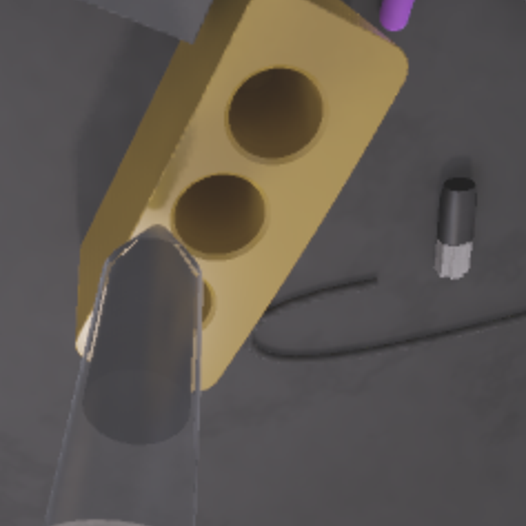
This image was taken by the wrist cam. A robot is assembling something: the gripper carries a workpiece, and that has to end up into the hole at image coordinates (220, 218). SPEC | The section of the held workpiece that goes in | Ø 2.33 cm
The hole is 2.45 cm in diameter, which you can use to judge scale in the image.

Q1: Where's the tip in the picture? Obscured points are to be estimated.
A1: (157, 234)
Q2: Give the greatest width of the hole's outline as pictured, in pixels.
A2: 93 px
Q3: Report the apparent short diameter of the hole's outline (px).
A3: 79 px
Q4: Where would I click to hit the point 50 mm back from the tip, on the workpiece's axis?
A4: (141, 365)
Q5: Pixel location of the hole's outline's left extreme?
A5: (175, 227)
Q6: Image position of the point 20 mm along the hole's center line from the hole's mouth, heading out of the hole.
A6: (232, 259)
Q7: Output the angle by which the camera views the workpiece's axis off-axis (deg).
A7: 31°
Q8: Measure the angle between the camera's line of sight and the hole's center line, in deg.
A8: 31°
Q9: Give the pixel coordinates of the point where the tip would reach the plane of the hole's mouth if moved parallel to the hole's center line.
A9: (155, 219)
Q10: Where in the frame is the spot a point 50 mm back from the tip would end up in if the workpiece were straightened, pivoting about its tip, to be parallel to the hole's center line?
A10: (172, 365)
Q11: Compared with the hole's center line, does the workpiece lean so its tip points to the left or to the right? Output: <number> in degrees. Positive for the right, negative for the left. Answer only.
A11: +7
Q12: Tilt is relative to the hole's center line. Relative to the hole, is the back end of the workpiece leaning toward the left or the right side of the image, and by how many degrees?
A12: Toward the left side, 7 degrees
